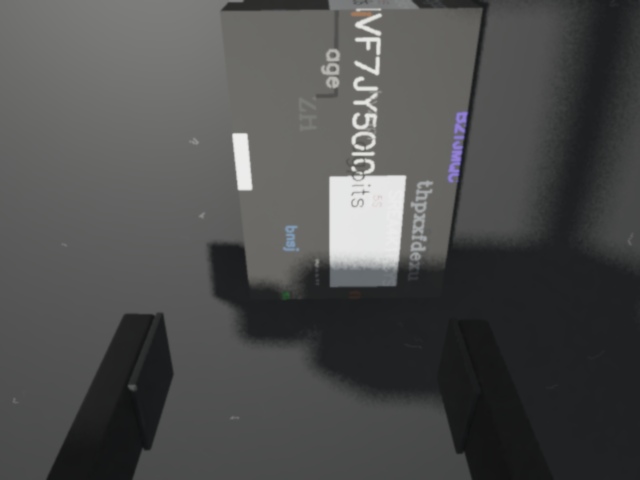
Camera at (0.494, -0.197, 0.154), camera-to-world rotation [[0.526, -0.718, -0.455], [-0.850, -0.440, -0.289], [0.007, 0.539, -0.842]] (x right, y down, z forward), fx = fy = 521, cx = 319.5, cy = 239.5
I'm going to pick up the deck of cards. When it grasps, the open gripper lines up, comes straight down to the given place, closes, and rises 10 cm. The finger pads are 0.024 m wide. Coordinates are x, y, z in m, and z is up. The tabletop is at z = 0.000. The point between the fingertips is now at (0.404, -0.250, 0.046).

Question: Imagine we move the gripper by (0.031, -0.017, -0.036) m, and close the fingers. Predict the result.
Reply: A finger hits the deck of cards on the way in.

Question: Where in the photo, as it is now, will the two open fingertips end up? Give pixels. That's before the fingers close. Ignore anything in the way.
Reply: (283, 225) and (521, 230)

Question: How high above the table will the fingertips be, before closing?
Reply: 0.011 m

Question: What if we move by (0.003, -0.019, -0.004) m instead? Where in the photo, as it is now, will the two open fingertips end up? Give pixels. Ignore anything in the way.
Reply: (236, 352) and (495, 356)
